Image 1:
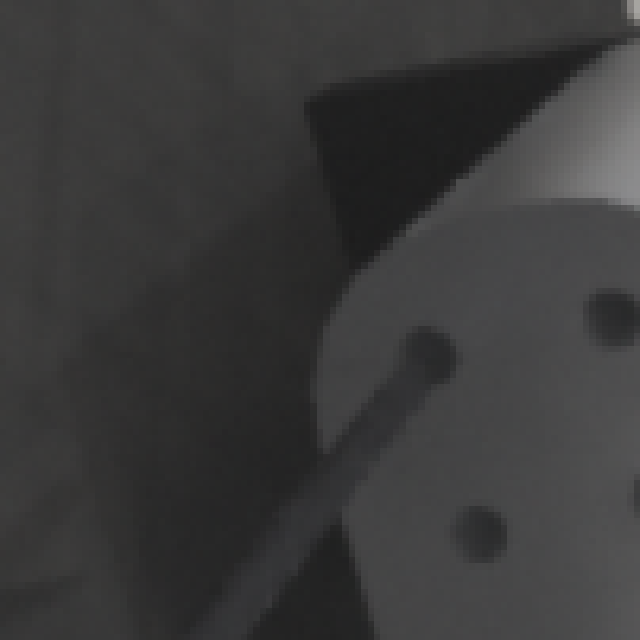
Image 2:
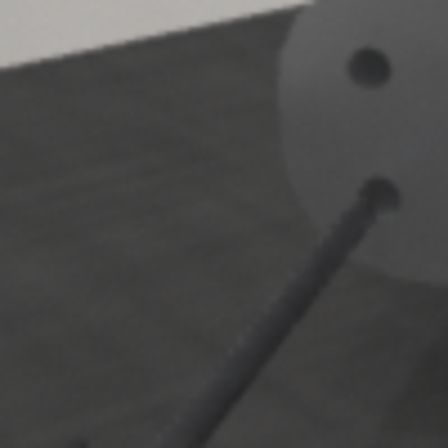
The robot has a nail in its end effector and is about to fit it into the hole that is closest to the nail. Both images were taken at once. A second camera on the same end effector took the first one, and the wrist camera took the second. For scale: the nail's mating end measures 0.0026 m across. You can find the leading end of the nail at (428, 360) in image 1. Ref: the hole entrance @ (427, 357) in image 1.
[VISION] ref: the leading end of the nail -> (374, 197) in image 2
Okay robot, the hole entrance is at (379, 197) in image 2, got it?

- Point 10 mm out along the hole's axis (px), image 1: (372, 415)
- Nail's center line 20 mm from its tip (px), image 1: (317, 502)
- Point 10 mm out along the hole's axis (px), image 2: (337, 244)
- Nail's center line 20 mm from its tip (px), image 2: (296, 296)
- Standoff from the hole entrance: 1.0 mm
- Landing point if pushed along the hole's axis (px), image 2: (378, 192)
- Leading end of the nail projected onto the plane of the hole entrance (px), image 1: (434, 355)

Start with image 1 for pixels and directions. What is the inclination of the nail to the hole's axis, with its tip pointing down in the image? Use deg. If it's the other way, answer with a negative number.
-3

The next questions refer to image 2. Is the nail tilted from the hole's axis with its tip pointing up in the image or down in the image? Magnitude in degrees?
0°

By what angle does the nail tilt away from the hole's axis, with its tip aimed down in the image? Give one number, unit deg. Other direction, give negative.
0
